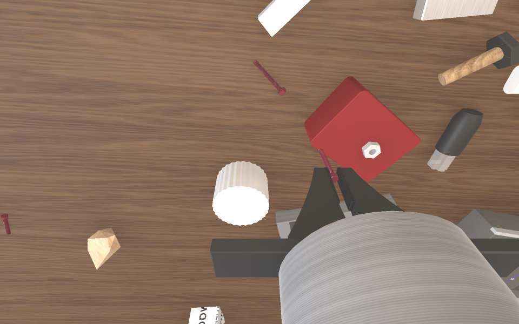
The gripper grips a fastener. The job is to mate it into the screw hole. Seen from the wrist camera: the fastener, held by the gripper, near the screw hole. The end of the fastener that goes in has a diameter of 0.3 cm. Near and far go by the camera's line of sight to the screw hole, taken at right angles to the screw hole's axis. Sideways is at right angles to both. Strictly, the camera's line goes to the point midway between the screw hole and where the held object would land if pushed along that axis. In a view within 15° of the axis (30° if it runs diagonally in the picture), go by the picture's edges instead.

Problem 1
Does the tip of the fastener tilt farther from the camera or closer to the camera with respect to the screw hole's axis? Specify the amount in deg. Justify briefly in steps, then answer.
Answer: Tip at (320, 150)
20 mm back along its center line: (330, 171)
If it were straight, that would be at (329, 171)
The difference has a component of 1.4 px farther from the camera
At about 1.42 px/mm, that's 1.4 / 1.42 = 1.0 mm
Its back end leans asin(1.0 / 20) = 3° that way, so its tip points closer to the camera
=> 3° closer
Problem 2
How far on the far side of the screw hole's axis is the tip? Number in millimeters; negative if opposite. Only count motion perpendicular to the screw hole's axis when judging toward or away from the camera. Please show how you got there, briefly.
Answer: Tip at (320, 150), screw hole at (372, 152)
Gap along the axis ≈ 1.7 mm
Pushed straight in, it lands at (320, 148)
Its miss has a component of 26.7 px closer to the camera
Scale that way ≈ 1.28 px/mm
Offset = 26.7 / 1.28 = 20.9 mm
=> -20.9
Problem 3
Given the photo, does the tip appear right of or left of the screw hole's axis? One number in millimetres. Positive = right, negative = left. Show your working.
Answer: Tip at (320, 150), screw hole at (372, 152)
Gap along the axis ≈ 1.7 mm
Pushed straight in, it lands at (320, 148)
Its miss has a component of 44.5 px left
Scale that way ≈ 1.73 px/mm
Offset = 44.5 / 1.73 = 25.7 mm
=> -25.7
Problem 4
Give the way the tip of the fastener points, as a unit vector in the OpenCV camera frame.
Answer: [-0.07, -0.62, 0.78]
